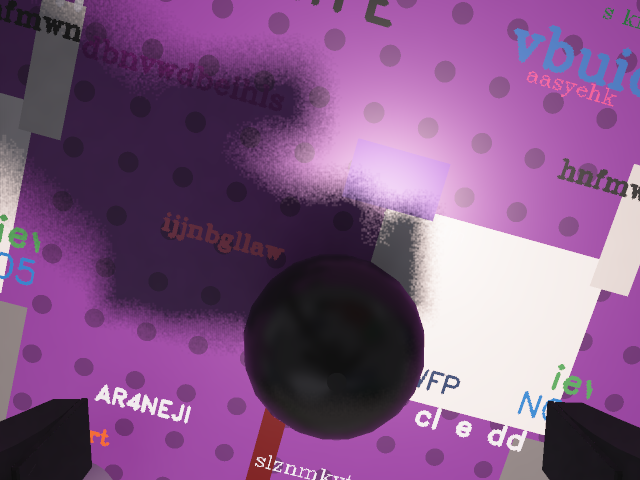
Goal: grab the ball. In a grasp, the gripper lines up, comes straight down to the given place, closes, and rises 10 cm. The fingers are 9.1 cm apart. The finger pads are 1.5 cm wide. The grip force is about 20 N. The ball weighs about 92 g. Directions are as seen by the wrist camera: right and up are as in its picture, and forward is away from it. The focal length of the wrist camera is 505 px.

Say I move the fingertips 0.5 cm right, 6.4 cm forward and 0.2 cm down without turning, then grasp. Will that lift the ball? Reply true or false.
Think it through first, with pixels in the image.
Open fingertips: (194, 365) and (473, 367)
Their height above the table: 5.6 cm
Way in: clear.
The fingers overlap it by 1.0 cm from their tips.
They meet a corner or a slope.
That's too steep for friction to hold.
Answer: false

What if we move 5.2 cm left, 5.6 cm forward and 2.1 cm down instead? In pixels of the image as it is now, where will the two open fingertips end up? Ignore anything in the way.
(3, 431) and (296, 433)

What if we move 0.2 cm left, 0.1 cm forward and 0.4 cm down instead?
(81, 448) and (529, 451)

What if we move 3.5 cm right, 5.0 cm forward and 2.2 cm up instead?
(282, 296) and (586, 298)
